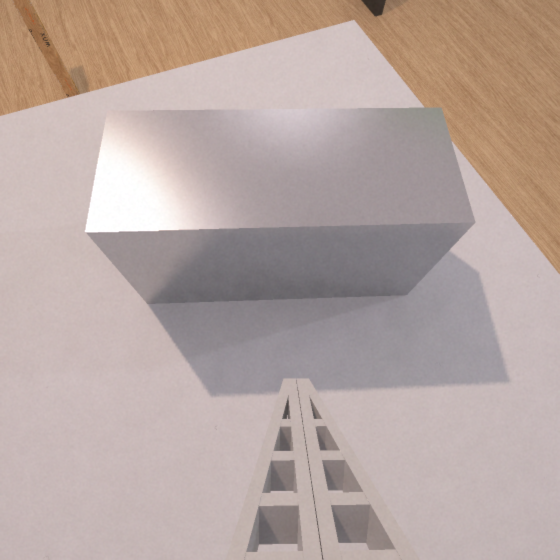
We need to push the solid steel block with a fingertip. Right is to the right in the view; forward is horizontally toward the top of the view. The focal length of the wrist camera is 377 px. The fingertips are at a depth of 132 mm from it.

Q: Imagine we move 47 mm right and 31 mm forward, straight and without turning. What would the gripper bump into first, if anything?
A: Nothing

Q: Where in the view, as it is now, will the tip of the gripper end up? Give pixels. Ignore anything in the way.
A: (416, 305)
